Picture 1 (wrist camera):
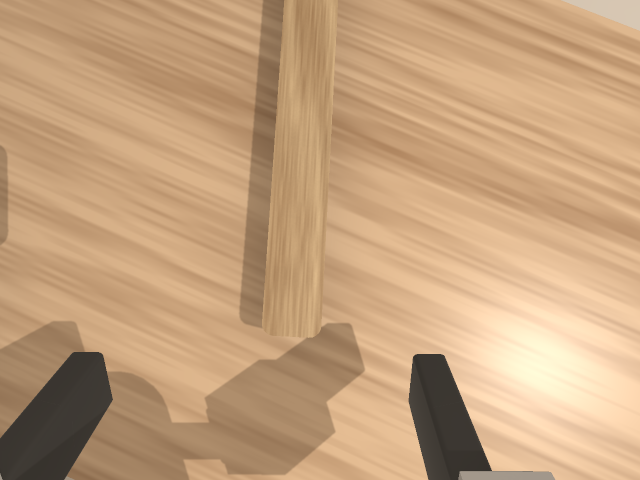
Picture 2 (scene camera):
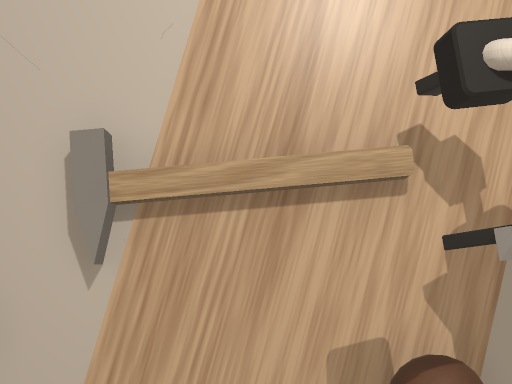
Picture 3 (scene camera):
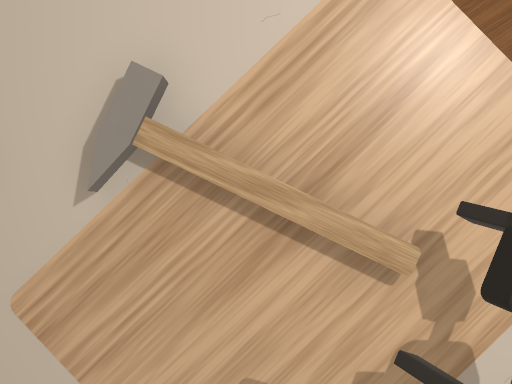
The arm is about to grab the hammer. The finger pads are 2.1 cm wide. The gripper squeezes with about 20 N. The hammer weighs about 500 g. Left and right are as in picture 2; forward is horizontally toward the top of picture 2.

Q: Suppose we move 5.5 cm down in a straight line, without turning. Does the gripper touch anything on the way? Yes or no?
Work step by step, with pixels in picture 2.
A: Path of the gripper's tip: [438, 164] to [420, 175]
Height above the table: 4.2 cm to -1.3 cm
After 3.8 cm, a finger hits the table at [423, 107].
Answer: Yes
